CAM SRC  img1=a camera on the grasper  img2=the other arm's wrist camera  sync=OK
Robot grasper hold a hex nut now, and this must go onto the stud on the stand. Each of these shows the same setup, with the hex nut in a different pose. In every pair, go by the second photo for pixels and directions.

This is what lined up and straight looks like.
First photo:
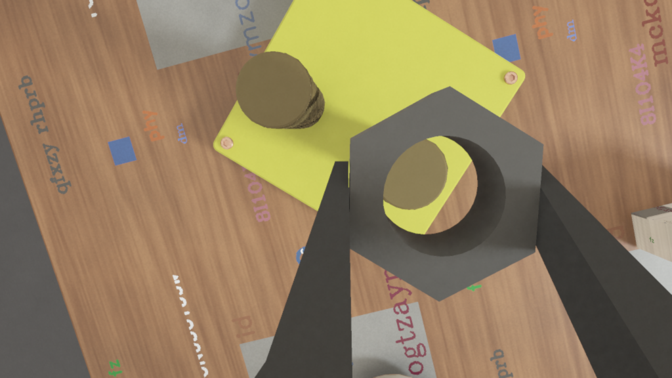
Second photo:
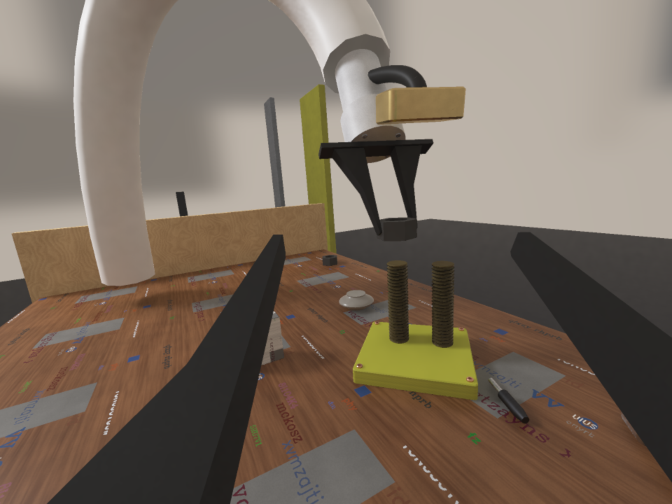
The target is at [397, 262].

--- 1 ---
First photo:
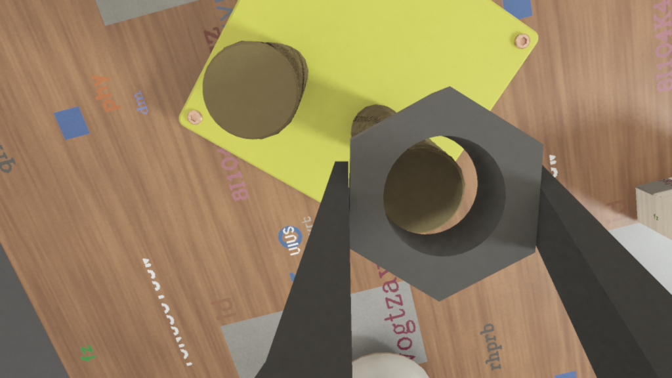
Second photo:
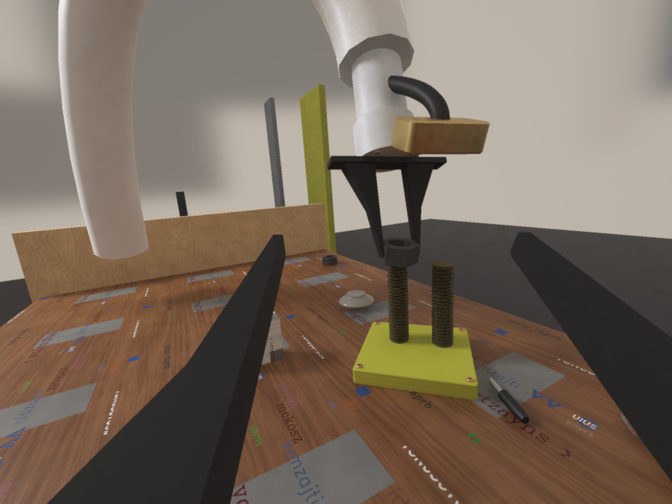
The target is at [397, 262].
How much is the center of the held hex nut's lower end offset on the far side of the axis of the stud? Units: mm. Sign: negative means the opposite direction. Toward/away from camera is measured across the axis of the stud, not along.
-3

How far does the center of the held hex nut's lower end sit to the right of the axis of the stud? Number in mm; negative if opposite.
1

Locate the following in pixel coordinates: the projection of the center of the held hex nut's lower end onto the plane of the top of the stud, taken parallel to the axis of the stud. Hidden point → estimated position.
[397, 263]

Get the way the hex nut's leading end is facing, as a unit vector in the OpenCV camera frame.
[-0.02, 0.94, 0.35]

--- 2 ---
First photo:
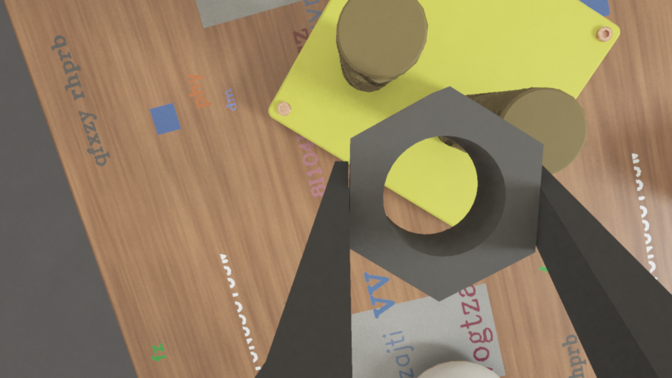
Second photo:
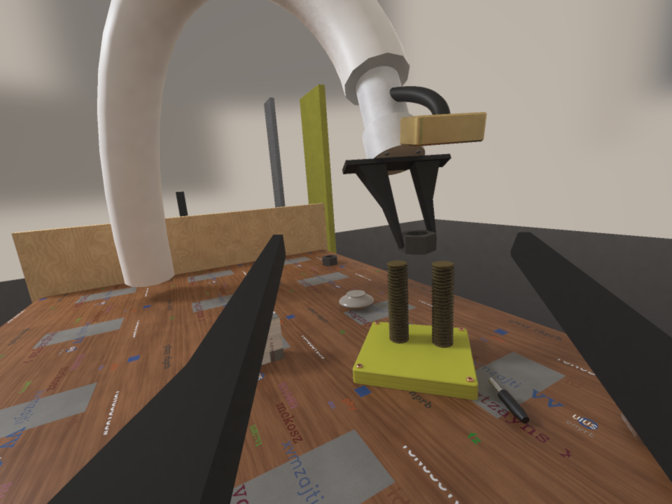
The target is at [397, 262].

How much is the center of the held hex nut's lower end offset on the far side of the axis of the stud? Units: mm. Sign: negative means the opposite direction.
21

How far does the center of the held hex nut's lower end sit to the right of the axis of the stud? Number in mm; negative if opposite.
19

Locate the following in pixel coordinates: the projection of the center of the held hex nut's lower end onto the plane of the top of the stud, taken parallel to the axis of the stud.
[416, 257]

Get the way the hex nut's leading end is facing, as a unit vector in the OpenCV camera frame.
[0.07, 0.97, 0.25]

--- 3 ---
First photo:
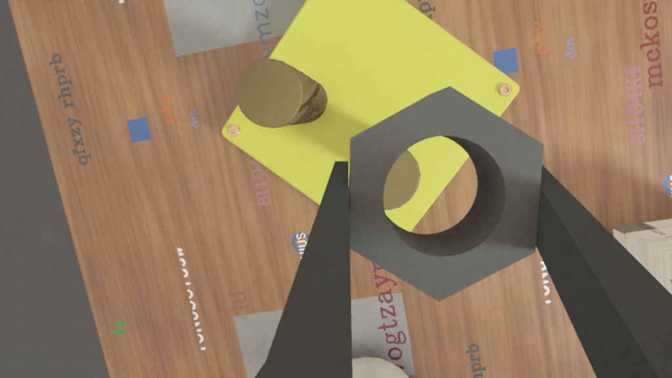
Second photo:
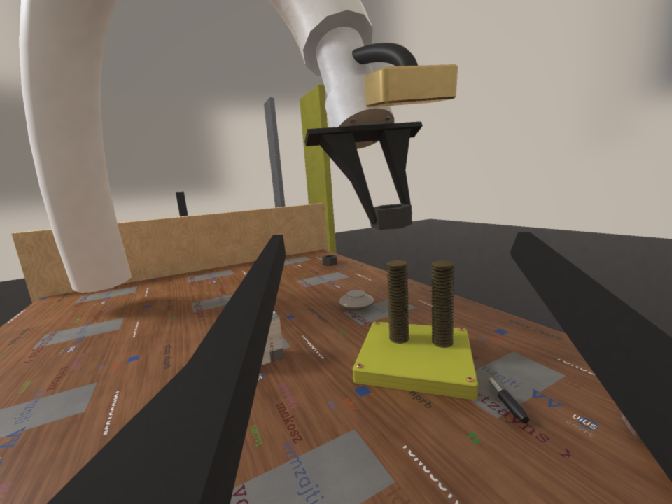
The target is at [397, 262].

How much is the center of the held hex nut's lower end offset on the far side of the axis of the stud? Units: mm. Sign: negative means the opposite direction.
-6

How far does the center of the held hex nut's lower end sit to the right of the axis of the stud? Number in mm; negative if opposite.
-4

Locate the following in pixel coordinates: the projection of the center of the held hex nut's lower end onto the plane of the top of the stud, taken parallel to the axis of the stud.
[392, 264]

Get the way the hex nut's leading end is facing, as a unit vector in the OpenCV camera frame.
[0.11, 0.96, 0.25]

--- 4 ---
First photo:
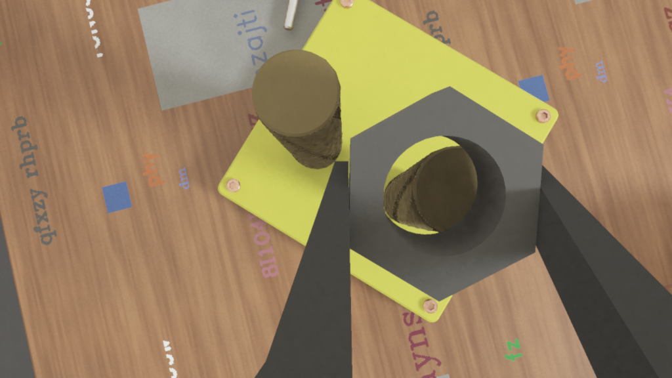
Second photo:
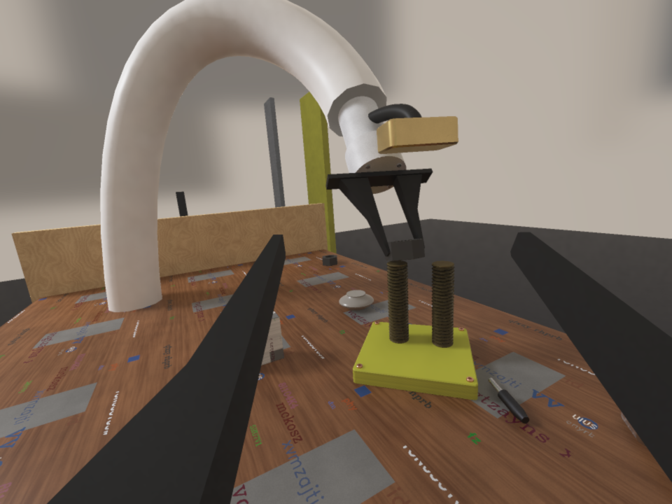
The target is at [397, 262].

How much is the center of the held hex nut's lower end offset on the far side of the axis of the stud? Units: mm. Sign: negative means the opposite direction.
2

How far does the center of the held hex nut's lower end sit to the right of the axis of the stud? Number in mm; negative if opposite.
7

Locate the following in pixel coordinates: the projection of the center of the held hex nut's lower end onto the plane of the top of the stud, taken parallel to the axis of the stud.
[404, 262]

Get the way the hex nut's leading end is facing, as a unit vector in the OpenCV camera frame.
[0.11, 0.99, 0.04]
